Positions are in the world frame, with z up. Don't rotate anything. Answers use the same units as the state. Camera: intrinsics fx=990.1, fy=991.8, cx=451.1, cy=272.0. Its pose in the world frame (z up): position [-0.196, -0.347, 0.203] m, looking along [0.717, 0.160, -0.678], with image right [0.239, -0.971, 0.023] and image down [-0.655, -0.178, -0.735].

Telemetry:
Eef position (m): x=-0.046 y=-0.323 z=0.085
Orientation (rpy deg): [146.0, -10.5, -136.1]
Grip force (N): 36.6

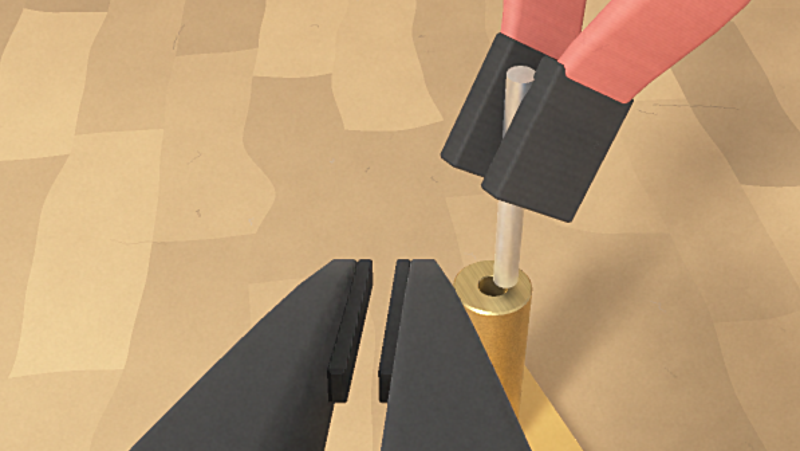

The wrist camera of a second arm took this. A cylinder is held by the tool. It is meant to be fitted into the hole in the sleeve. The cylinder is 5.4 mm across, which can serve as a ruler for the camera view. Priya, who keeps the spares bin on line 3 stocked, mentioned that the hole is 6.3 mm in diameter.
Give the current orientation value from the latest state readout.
[146.0, -10.5, -136.1]
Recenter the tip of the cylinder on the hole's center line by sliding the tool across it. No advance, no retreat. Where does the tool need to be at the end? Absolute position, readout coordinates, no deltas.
x=-0.047 y=-0.320 z=0.085
